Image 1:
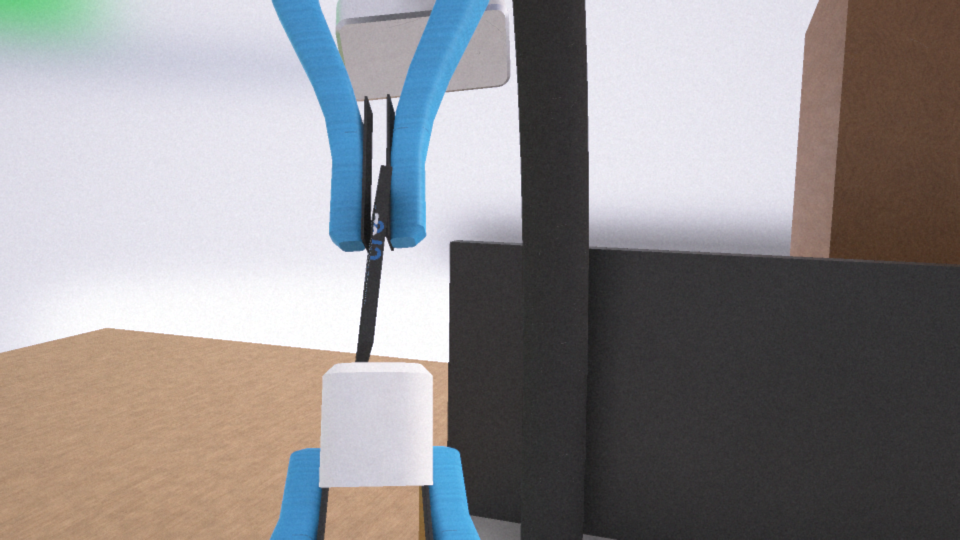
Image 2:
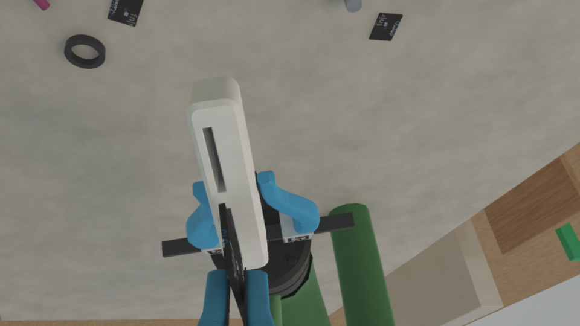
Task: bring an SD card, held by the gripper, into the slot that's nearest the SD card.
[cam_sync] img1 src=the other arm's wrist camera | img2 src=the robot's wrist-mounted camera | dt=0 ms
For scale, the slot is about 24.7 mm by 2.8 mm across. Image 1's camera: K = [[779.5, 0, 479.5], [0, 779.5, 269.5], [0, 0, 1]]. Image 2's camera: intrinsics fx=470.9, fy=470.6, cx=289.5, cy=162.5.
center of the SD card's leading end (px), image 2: (230, 231)
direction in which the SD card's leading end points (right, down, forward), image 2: [-0.19, -0.47, 0.86]

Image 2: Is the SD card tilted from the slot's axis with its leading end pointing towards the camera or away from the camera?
away

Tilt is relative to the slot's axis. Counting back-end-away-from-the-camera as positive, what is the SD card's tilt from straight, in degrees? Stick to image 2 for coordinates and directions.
-6 degrees
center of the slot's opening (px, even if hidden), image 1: (361, 377)
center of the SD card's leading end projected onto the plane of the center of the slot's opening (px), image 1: (362, 381)
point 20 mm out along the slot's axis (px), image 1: (363, 261)
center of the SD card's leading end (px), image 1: (363, 359)
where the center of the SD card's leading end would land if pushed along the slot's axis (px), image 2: (230, 224)
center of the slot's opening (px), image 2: (232, 236)

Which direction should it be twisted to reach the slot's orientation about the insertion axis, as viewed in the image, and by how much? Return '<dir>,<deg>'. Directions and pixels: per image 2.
clockwise,4
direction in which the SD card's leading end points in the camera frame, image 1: [-0.06, 0.94, -0.34]

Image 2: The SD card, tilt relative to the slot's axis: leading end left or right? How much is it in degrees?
left, 4°

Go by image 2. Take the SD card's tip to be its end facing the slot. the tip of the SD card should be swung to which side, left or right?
right
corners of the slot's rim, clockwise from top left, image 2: (222, 209), (230, 208), (242, 259), (234, 261)

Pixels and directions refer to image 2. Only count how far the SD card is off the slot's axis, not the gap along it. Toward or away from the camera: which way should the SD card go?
Away from the camera

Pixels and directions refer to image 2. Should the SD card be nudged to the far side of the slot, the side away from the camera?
Yes

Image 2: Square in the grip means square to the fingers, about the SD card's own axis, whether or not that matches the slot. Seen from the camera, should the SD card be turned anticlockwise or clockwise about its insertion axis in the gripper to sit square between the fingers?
Clockwise

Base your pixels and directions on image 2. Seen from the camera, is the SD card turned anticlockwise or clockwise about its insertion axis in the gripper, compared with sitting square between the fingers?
Anticlockwise
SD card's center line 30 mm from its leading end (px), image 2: (238, 295)
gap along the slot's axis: 4 mm

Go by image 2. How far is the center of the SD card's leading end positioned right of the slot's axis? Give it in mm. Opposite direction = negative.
-1
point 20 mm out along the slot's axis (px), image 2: (233, 279)
